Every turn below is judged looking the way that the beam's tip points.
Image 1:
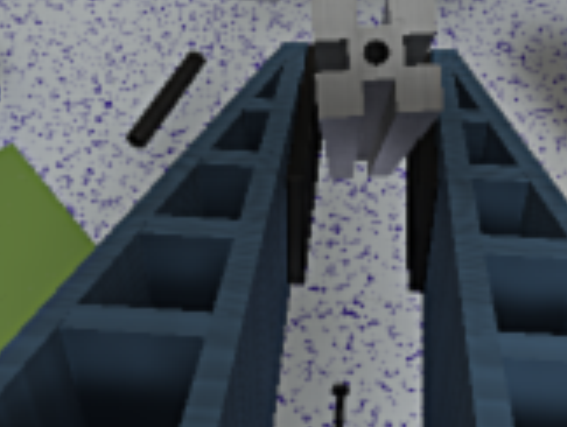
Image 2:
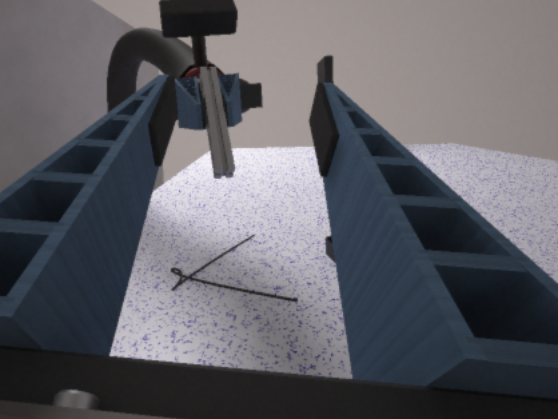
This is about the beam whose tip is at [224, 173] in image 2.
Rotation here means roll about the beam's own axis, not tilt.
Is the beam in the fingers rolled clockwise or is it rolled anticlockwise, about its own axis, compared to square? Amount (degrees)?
7° anticlockwise

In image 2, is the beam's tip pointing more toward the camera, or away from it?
toward
